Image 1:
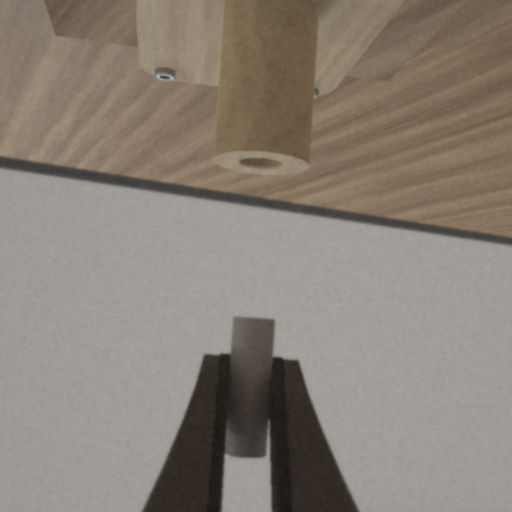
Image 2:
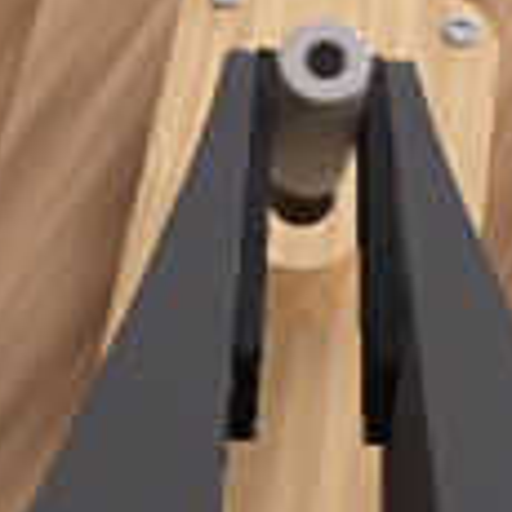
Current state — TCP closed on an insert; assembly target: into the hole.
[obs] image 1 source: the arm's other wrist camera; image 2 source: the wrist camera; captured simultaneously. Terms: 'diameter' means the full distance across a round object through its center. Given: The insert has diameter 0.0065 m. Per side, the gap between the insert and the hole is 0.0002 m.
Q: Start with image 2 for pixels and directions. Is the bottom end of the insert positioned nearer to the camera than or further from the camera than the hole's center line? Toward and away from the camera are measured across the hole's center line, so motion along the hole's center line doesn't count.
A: Nearer
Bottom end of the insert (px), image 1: (254, 318)
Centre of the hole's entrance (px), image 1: (261, 163)
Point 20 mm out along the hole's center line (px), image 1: (253, 286)
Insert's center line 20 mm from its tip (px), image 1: (245, 449)
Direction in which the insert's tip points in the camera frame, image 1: [0.07, -1.00, 0.04]
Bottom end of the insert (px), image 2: (309, 159)
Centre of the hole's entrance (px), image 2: (301, 193)
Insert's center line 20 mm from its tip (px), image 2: (325, 65)
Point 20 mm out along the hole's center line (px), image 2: (312, 118)
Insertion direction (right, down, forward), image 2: [-0.10, 0.47, 0.88]
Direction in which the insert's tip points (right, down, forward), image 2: [-0.11, 0.45, 0.89]
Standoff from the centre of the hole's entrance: 25.3 mm
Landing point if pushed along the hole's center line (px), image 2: (295, 251)
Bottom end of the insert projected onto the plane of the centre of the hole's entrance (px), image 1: (264, 154)
